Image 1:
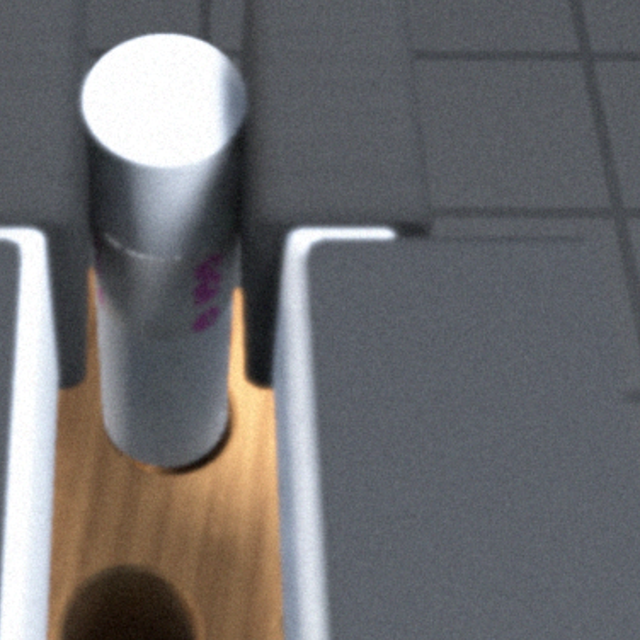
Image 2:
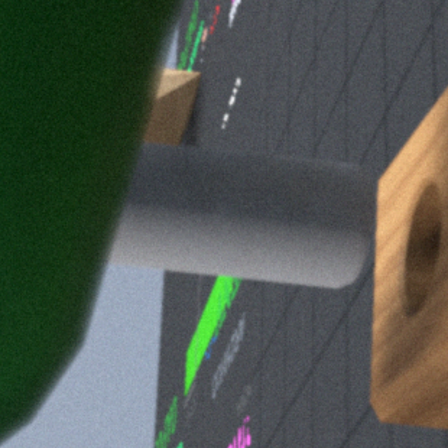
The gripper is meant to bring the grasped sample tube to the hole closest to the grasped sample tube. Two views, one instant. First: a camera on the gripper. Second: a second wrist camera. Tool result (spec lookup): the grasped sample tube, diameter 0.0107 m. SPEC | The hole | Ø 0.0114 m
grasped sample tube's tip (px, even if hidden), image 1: [165, 414]
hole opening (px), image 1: [171, 415]
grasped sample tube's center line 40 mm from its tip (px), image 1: [165, 144]
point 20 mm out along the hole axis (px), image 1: [172, 297]
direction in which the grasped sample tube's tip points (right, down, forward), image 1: [0.00, 0.63, 0.78]
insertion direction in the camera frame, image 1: [0.00, 0.65, 0.76]
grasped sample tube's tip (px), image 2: [356, 227]
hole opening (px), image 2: [418, 247]
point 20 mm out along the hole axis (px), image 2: [189, 225]
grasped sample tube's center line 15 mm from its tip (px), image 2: [181, 209]
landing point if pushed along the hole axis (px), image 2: [430, 234]
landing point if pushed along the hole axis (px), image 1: [164, 448]
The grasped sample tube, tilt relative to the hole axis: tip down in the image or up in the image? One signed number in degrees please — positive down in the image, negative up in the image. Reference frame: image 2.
1
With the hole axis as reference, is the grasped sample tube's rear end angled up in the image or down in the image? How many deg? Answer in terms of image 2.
up, 1 degree
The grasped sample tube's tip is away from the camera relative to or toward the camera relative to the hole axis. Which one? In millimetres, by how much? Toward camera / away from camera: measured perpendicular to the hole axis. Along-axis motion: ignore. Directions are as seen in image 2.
toward, 3 mm
